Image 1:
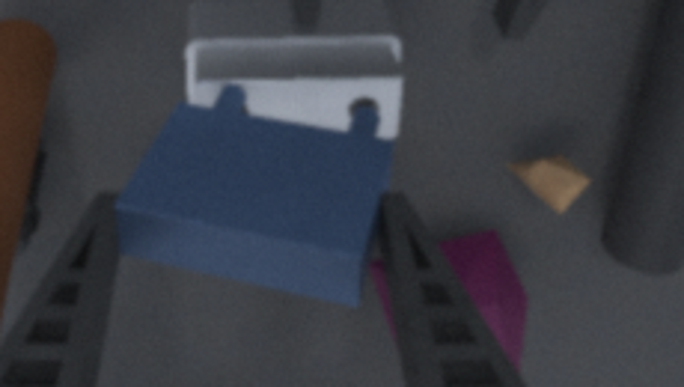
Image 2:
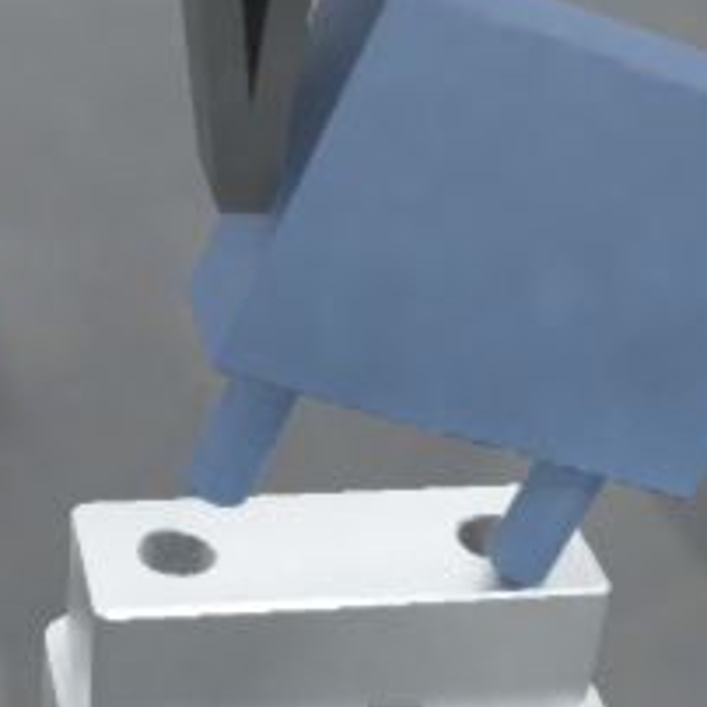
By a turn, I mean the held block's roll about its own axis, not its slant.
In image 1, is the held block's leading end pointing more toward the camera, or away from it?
Away
